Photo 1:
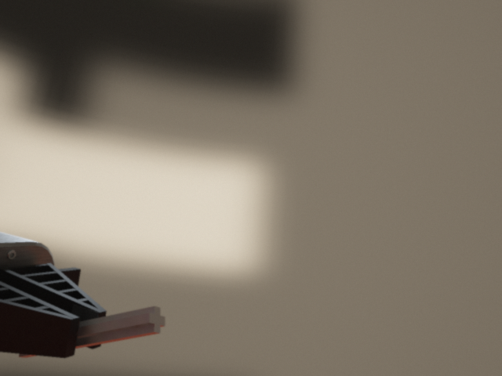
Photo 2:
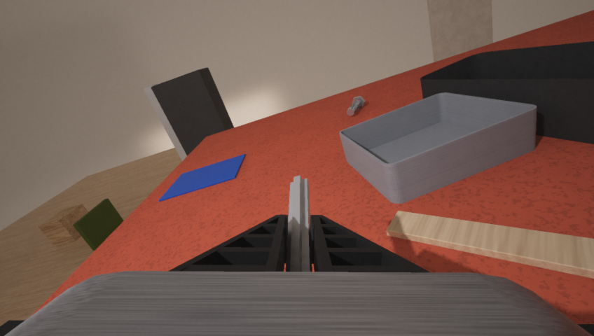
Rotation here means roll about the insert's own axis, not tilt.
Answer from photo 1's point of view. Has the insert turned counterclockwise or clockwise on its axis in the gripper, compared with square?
clockwise

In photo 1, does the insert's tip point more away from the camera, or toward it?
toward

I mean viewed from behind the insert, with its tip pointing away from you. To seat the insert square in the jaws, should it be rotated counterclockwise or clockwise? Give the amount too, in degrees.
18.3 deg clockwise

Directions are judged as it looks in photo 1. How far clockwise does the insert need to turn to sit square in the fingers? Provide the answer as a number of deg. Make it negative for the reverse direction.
-18.3

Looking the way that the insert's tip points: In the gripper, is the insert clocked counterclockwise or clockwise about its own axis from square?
counterclockwise
